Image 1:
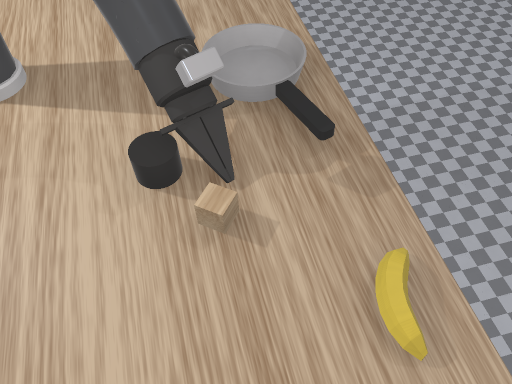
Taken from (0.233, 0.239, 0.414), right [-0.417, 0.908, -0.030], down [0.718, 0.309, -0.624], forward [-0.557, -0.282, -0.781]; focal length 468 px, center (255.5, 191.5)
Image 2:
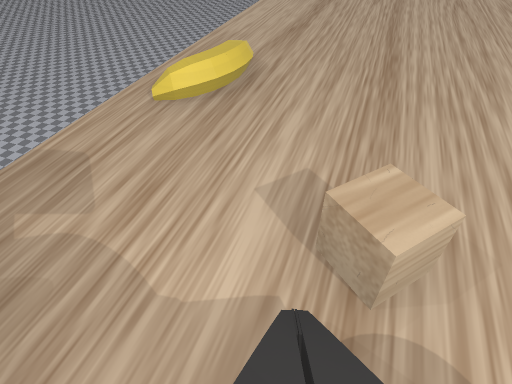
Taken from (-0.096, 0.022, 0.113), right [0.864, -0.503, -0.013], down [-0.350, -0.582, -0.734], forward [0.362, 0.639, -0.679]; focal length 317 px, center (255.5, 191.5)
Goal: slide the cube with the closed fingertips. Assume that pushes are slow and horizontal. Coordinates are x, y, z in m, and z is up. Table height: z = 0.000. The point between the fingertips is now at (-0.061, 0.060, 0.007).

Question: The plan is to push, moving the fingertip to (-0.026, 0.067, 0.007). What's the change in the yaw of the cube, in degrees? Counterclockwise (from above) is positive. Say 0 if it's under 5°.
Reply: 0

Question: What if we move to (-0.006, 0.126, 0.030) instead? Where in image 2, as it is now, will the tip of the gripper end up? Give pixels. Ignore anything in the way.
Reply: (309, 129)

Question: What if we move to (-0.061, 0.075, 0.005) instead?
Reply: (268, 288)
